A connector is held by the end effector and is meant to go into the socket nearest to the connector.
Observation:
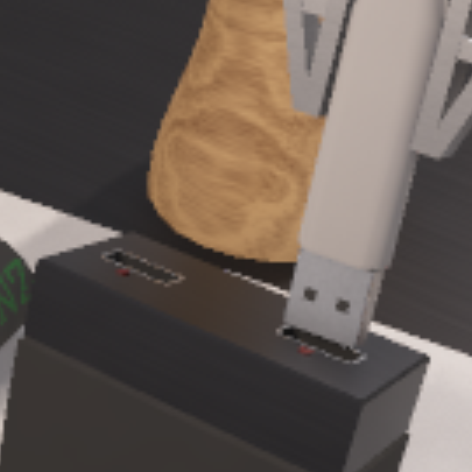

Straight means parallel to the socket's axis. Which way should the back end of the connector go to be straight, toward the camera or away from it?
Toward the camera, by 4°.

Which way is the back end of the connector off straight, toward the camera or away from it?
Away from the camera, by 4°.
